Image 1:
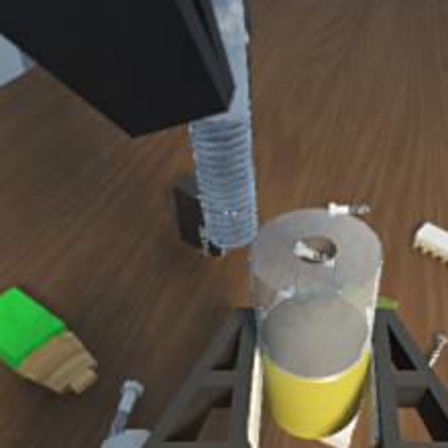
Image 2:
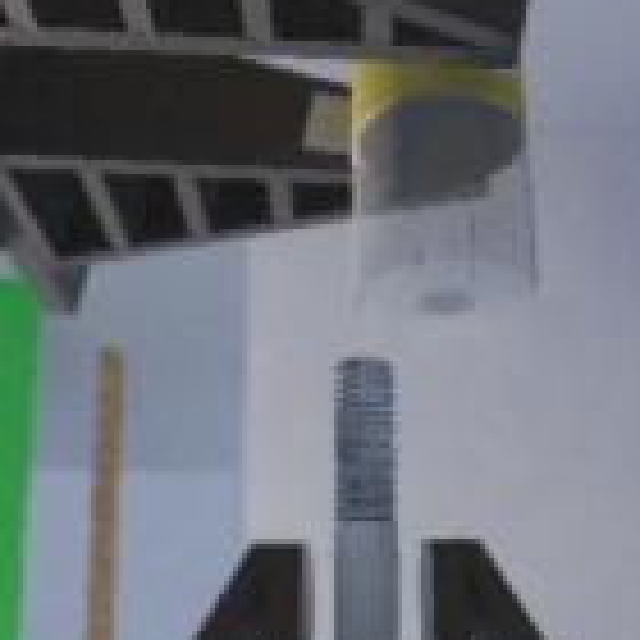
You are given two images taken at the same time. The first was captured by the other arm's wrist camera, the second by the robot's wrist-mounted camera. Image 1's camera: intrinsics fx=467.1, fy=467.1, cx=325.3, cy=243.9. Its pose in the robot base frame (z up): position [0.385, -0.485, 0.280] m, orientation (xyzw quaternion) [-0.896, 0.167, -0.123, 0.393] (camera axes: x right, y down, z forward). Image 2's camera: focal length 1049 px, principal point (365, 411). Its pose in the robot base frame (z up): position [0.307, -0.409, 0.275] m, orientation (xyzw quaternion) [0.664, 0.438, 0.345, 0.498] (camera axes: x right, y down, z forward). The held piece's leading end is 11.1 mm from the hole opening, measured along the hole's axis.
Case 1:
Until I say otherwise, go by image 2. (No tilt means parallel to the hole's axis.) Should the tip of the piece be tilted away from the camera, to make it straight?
Yes
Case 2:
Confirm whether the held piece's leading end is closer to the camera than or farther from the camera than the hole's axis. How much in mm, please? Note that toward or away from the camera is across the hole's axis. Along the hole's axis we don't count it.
closer, 10 mm
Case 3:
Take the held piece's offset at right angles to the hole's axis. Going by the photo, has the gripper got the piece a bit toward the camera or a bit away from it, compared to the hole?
A bit toward the camera, 10 mm.
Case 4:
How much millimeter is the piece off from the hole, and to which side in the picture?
9 mm to the left
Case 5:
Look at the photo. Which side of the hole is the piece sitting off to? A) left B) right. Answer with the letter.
A
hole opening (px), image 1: (315, 249)
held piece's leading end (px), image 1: (232, 231)
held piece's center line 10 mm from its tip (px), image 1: (223, 157)
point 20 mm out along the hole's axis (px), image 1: (316, 125)
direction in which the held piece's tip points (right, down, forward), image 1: [-0.05, 0.74, 0.67]
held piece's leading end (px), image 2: (363, 366)
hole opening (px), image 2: (447, 303)
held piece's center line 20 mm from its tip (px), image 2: (366, 578)
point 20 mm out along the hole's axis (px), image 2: (455, 483)
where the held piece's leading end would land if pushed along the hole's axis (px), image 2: (362, 261)
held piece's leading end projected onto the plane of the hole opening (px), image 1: (241, 295)
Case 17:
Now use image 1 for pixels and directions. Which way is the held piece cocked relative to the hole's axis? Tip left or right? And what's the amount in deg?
left, 2 degrees
